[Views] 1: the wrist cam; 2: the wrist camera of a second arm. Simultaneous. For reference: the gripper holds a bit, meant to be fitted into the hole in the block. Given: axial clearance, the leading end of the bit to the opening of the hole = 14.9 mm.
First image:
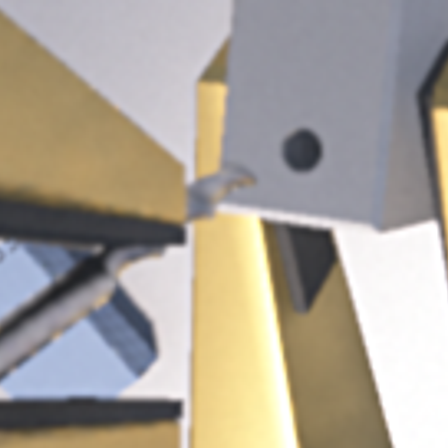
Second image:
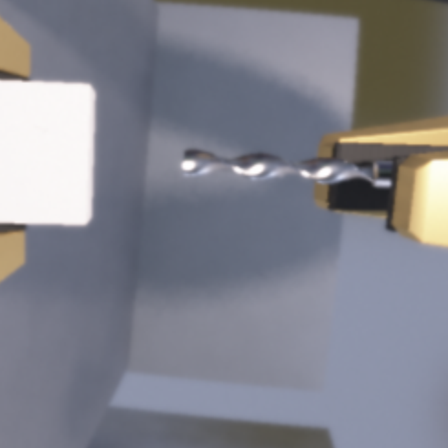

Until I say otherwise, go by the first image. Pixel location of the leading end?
(239, 173)

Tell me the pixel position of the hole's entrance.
(301, 150)

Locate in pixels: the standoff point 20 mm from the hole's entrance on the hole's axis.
(214, 160)

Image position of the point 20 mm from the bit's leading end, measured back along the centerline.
(142, 244)

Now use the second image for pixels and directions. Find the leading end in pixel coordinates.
(183, 162)

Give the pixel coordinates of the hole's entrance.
(82, 157)

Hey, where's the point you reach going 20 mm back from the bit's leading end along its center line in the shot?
(317, 169)

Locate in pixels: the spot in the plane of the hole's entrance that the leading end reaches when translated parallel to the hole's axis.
(85, 158)

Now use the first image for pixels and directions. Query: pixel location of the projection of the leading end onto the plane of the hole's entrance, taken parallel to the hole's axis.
(302, 164)

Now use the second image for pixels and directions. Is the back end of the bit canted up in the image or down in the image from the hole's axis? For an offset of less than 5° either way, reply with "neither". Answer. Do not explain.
neither

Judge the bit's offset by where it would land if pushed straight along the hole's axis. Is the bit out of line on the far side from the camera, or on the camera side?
On the camera side, 2 mm.

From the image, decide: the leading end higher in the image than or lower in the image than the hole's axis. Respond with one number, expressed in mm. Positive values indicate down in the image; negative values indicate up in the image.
0

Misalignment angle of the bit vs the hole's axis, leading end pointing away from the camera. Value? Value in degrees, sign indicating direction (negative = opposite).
14

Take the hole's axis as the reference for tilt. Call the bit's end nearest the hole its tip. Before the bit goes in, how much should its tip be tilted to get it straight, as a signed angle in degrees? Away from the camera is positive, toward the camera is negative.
-14°
